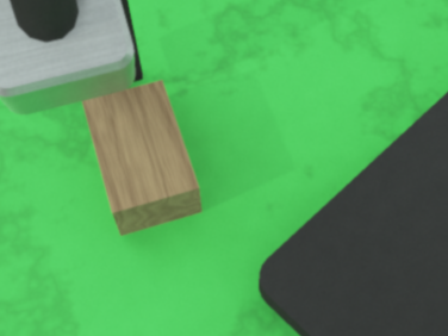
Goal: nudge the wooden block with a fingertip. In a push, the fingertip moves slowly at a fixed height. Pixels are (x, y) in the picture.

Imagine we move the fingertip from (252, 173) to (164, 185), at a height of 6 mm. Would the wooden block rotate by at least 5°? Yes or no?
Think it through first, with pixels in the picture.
In the picture, it goes mostly left.
The center of mass is at (141, 156). Projected to the push's height, it's at (143, 161).
The push's line passes below the center of mass.
Pushing left, below the center of mass, turns it clockwise.
Answer: Yes
